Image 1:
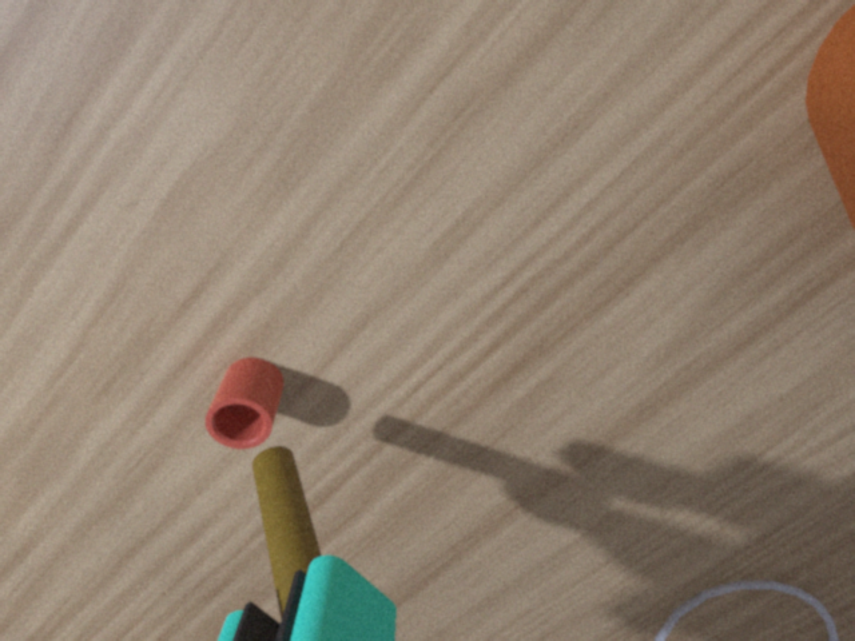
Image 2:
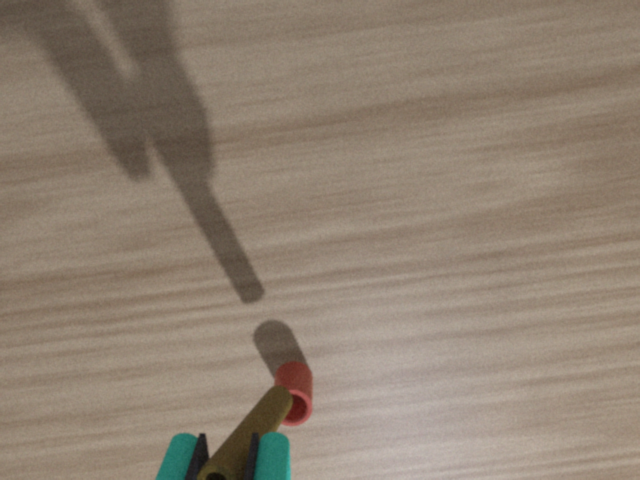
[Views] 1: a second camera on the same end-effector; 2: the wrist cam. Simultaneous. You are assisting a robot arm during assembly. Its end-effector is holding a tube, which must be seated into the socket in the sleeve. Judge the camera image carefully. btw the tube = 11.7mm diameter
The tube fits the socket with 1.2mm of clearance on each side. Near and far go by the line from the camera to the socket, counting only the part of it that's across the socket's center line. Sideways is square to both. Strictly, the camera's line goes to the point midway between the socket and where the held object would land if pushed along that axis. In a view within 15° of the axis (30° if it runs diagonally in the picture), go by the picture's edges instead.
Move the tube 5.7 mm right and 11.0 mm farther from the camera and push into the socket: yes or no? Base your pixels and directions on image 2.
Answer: No. Swing the tube's tail end 12° right and 16° farther from the camera, pivoting on its tip. Then make that move, and slide it straight in.
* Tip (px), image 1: (273, 461)
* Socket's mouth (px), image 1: (238, 424)
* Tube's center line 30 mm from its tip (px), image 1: (295, 554)
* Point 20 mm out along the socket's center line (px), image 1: (220, 475)
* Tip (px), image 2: (278, 399)
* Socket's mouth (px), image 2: (291, 408)
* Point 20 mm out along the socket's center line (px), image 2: (287, 443)
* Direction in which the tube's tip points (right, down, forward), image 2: [0.16, 0.05, 0.99]
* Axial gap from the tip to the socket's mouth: 9.2 mm
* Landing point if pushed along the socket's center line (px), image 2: (280, 385)
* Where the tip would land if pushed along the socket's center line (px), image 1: (278, 439)
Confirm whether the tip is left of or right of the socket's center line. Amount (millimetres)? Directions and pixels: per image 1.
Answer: Right, 12.2 mm
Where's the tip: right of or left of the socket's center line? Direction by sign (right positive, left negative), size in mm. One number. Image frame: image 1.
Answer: 12.2
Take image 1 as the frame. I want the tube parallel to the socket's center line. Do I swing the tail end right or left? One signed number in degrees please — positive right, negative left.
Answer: -20
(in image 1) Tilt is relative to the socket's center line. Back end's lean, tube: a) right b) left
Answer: a
